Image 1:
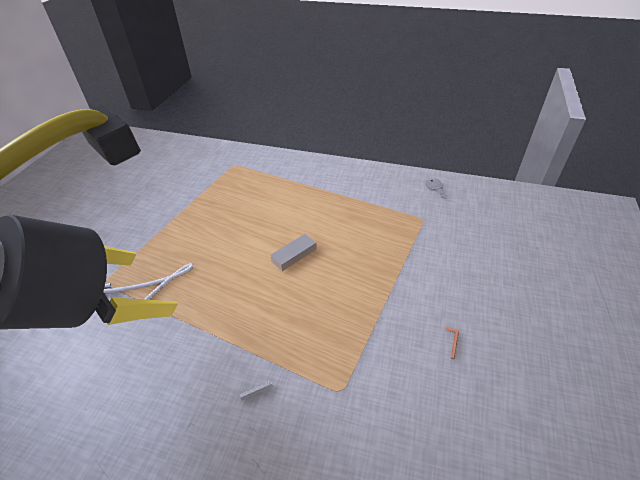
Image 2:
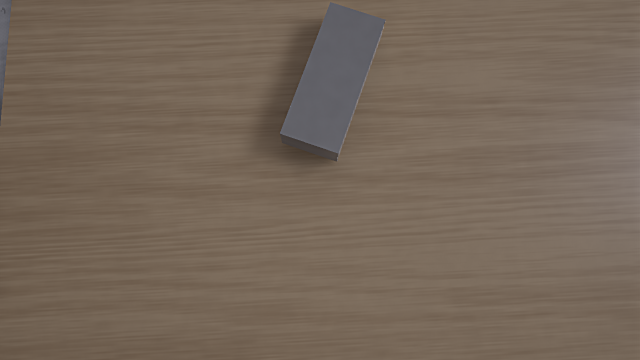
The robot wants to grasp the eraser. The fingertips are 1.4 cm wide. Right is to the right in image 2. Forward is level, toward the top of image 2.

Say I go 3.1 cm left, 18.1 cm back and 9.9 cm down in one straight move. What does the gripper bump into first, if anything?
The table
